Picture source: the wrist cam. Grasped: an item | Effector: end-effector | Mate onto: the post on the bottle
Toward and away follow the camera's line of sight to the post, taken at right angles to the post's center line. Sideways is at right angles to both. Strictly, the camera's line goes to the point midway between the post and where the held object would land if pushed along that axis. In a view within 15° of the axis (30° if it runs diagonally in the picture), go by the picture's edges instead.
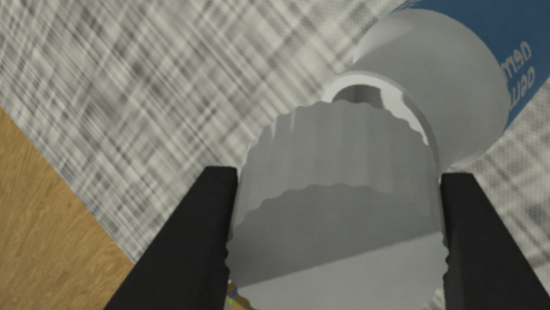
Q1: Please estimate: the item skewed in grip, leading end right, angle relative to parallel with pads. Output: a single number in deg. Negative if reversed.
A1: 0
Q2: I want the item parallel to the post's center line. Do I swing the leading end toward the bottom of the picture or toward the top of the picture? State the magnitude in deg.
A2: 29° down
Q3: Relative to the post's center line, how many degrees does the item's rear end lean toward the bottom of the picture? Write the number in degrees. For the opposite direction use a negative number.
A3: +29
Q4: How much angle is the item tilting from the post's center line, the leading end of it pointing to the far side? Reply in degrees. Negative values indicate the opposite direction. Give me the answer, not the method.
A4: +19
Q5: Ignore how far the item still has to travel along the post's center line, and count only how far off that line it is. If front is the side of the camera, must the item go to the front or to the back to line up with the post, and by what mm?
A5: To the back, 2.9 mm.
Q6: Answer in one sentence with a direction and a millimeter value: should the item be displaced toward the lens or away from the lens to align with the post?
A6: It should be displaced 2.9 mm away from the lens.
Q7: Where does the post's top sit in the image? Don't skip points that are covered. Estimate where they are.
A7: (377, 137)
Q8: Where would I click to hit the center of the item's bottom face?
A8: (339, 178)
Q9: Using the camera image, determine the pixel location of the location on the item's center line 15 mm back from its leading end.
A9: (338, 228)
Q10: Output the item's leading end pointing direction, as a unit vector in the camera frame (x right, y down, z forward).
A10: [0.00, -0.57, 0.82]
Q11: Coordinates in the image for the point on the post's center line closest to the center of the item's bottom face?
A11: (331, 180)
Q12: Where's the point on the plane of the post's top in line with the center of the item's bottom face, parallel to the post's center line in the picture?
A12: (385, 134)
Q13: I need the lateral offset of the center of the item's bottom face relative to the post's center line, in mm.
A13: 3.0
